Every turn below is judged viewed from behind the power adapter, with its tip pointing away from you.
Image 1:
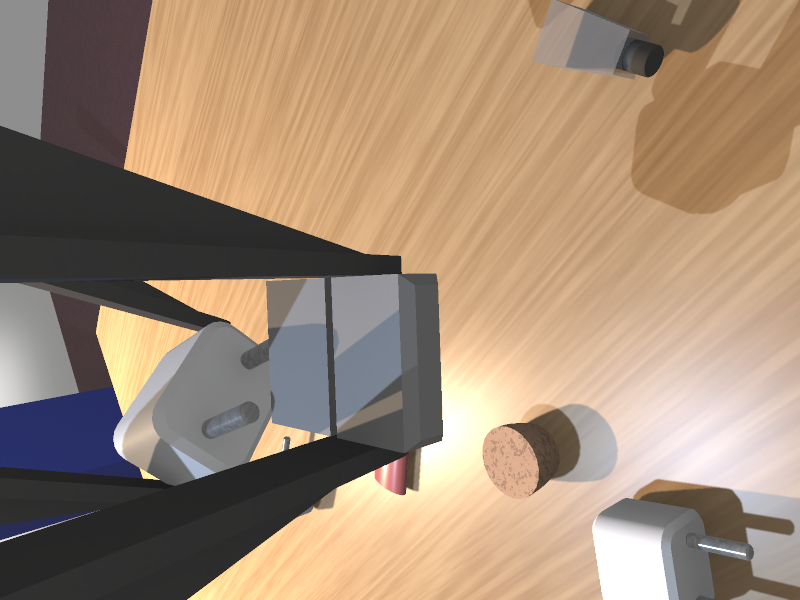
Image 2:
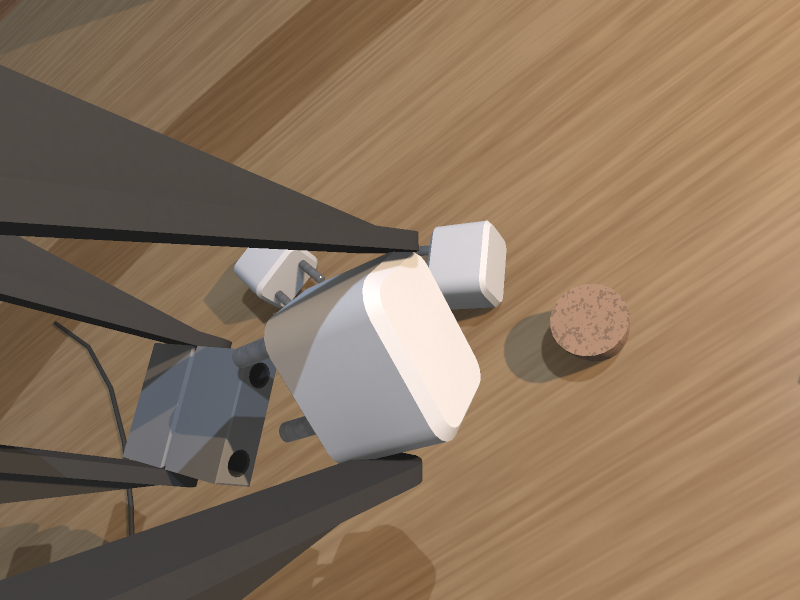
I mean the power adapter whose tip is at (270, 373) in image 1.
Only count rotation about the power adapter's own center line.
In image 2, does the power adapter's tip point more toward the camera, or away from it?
away

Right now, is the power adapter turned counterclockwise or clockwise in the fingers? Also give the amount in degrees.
23.4° counterclockwise

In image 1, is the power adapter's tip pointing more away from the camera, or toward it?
toward
